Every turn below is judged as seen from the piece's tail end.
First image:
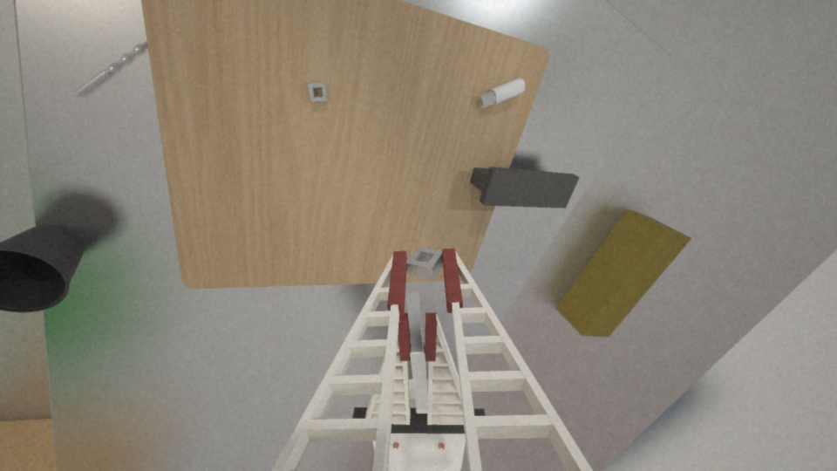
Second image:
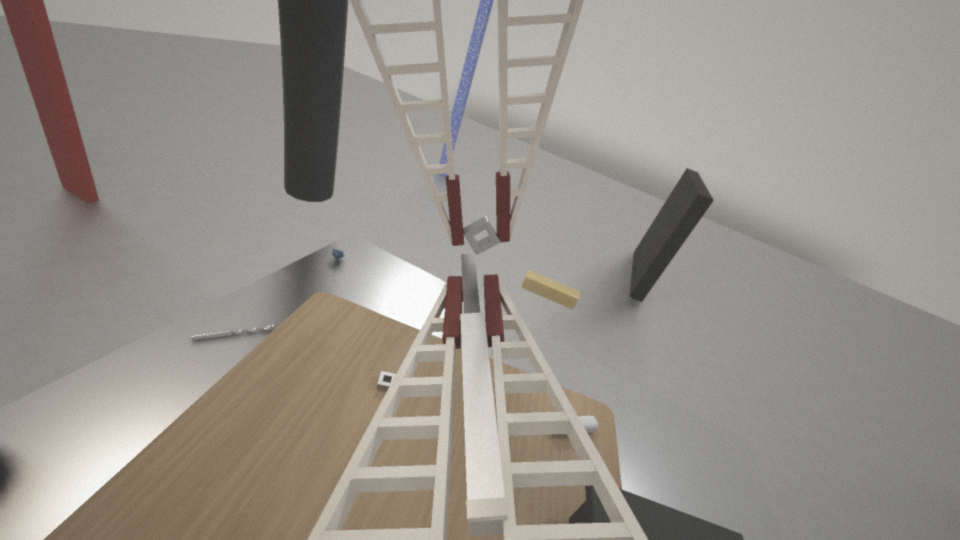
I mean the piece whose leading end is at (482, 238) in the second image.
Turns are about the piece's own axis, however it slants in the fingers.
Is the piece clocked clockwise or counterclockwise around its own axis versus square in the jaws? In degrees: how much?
clockwise, 25°
